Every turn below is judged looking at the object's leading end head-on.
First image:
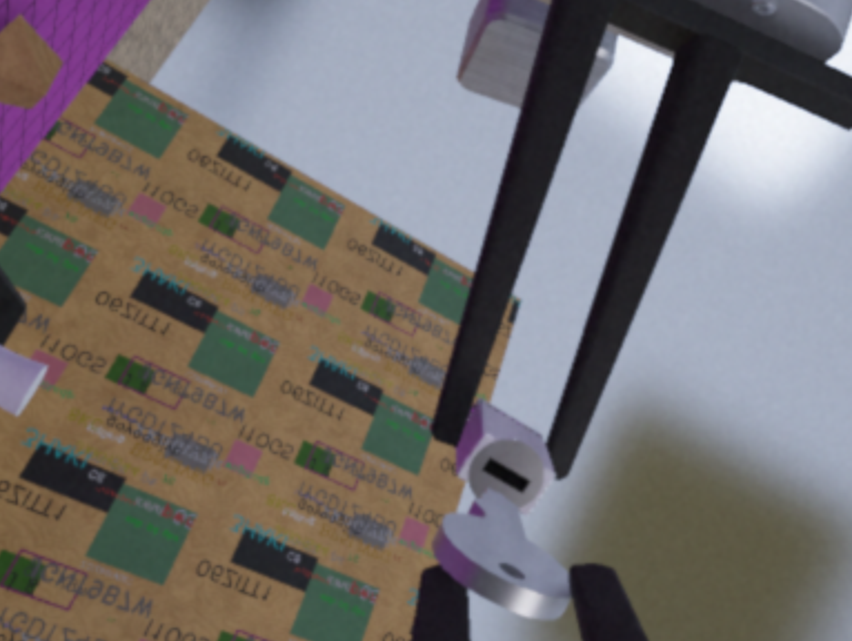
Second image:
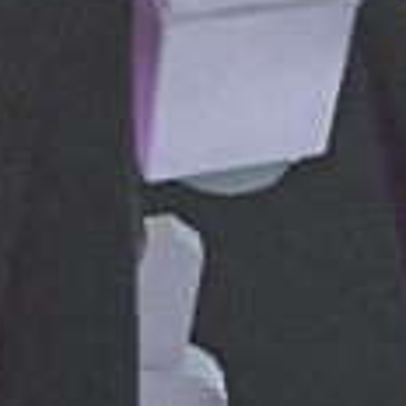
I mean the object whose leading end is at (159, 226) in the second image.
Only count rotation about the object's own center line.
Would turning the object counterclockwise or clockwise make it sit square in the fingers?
clockwise
